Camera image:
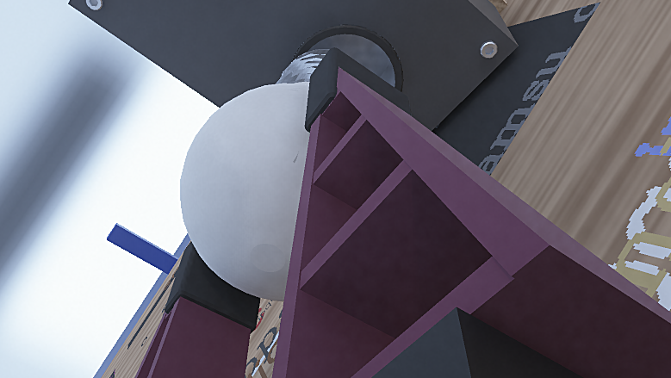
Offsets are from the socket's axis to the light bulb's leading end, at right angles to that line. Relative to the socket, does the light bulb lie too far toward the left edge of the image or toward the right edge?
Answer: It lies too far toward the left edge.

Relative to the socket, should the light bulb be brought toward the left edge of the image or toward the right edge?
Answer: It should be brought toward the right edge.

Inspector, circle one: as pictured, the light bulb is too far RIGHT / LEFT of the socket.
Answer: Left

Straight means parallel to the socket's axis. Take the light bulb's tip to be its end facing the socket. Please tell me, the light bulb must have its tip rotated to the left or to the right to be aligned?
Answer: To the left.

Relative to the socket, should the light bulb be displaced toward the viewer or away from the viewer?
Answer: Toward the viewer

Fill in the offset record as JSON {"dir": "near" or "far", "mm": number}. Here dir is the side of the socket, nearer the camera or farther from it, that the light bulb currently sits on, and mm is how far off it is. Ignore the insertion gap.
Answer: {"dir": "far", "mm": 1.9}

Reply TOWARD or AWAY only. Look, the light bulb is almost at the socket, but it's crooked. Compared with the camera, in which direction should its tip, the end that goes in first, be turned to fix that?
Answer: TOWARD
